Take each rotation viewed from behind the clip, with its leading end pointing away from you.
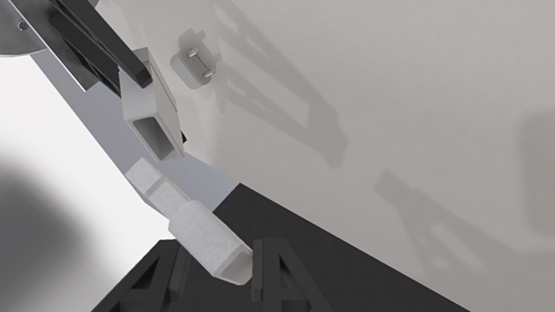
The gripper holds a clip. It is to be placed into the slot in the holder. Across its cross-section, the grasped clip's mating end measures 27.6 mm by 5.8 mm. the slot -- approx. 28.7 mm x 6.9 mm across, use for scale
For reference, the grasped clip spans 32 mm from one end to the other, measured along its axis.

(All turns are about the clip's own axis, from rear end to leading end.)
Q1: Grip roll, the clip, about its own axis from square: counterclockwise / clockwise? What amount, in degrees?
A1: 10° counterclockwise

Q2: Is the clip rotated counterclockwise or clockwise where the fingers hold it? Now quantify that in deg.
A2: 10° counterclockwise
